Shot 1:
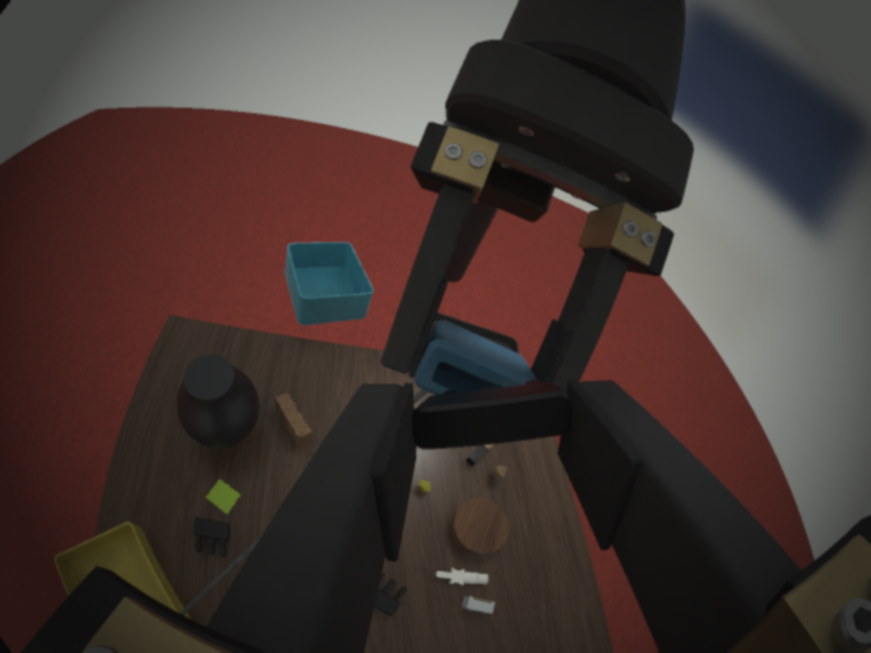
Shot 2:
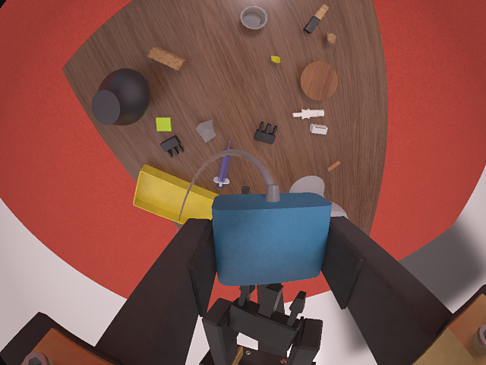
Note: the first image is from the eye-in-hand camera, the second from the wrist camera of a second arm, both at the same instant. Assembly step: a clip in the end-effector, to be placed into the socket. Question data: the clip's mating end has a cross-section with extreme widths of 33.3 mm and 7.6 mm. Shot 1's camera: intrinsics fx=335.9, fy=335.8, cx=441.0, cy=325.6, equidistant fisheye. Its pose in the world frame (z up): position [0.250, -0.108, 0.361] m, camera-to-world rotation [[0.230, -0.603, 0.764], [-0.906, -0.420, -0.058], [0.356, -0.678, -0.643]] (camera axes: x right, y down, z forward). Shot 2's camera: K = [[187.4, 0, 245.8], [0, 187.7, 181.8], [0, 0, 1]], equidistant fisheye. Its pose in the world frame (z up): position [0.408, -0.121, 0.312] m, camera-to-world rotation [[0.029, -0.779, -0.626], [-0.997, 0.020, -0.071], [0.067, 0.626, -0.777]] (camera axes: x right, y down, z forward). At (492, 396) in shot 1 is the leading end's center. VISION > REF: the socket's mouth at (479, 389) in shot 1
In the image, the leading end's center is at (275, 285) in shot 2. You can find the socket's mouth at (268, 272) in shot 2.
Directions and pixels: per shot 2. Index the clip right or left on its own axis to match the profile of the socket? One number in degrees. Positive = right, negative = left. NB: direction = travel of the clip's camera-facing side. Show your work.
Across its leading end, its midline runs from (247, 275) to (305, 295)
Matched to the socket, that would run from (243, 282) to (303, 287)
So it's rolled about 33° left
Answer: 33
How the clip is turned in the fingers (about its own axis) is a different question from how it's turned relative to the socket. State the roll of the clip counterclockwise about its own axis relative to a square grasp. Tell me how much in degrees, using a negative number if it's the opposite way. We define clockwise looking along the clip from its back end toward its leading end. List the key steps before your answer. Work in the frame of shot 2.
Across its leading end, its midline runs from (247, 275) to (305, 295)
Square in the fingers, that would run from (245, 276) to (305, 294)
So it's rolled about 7° counterclockwise
Answer: 7
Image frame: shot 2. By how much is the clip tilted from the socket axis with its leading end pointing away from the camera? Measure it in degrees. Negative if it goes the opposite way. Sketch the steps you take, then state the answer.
Leading end at (275, 285)
30 mm back along its center line: (260, 329)
If it were straight, that would be at (270, 322)
The difference has a component of 9.0 px closer to the camera
At about 1.37 px/mm, that's 9.0 / 1.37 = 6.6 mm
Its back end leans asin(6.6 / 30) = 13° that way, so its leading end points farther from the camera
Answer: 13
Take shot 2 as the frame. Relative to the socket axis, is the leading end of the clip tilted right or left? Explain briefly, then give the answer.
Leading end at (275, 285)
30 mm back along its center line: (260, 329)
If it were straight, that would be at (270, 322)
The difference has a component of 9.0 px left
At about 1.83 px/mm, that's 9.0 / 1.83 = 4.9 mm
Its back end leans asin(4.9 / 30) = 9° that way, so its leading end points right
Answer: right
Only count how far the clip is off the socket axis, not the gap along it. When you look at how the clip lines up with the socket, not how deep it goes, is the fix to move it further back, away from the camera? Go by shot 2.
Yes
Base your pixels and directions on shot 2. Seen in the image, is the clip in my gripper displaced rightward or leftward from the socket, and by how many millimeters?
Rightward, 3.4 mm
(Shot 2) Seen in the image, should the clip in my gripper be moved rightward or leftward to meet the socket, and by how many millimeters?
Leftward, 3.4 mm
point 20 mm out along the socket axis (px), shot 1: (484, 416)
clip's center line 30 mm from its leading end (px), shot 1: (491, 418)
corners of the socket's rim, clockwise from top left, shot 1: (440, 359), (527, 397), (515, 416), (430, 380)
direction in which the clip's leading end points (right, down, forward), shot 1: [0.16, 0.03, 0.99]
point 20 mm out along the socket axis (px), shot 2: (266, 300)
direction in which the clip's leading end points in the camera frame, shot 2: [0.19, -0.98, 0.00]
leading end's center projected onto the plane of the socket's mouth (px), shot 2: (276, 274)
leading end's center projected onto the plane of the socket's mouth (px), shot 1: (490, 387)
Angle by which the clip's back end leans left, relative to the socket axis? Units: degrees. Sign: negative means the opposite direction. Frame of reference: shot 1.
3
